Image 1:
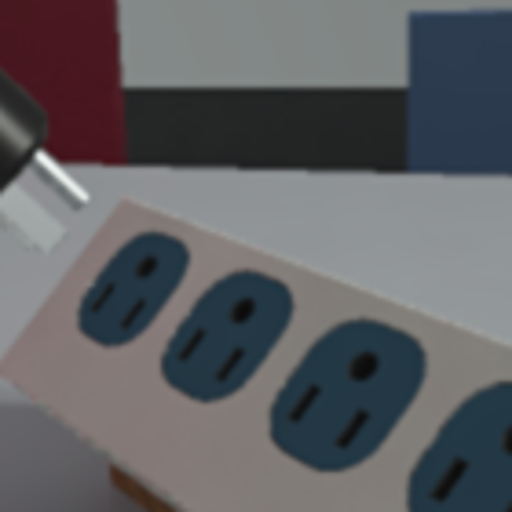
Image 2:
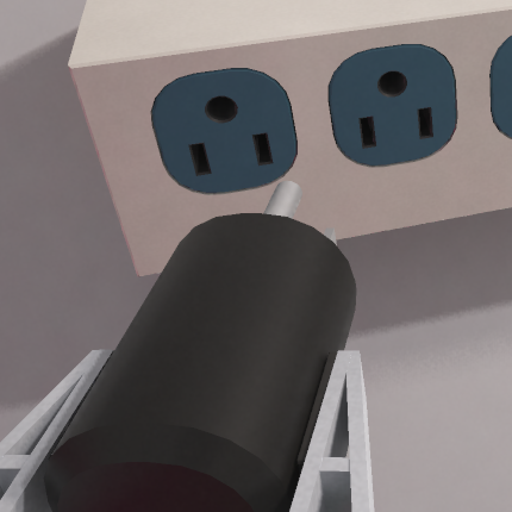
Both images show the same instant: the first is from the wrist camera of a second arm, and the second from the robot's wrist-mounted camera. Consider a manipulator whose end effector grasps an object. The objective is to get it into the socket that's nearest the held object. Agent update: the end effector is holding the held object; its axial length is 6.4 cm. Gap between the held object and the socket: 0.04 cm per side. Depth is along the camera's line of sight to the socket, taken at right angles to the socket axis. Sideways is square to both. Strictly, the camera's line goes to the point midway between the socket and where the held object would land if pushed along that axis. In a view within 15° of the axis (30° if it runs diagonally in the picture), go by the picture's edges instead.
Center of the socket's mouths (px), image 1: (131, 287)
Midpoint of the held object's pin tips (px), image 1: (65, 224)
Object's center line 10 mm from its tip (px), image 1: (30, 192)
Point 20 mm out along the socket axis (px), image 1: (74, 238)
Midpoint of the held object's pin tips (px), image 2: (294, 217)
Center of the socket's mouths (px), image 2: (227, 133)
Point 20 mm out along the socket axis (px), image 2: (228, 189)
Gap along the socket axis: 3.1 cm
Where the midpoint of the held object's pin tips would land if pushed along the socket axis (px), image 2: (283, 128)
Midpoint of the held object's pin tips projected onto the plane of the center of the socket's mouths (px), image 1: (157, 304)
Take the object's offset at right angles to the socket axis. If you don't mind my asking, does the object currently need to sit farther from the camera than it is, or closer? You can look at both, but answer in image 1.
farther
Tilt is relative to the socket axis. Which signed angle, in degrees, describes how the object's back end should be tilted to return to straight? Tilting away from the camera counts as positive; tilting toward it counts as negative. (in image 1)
-17.8°
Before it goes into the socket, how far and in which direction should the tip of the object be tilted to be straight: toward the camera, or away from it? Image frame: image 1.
17.8° away from the camera
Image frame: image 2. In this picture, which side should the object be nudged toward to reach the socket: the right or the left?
It should be nudged toward the left.
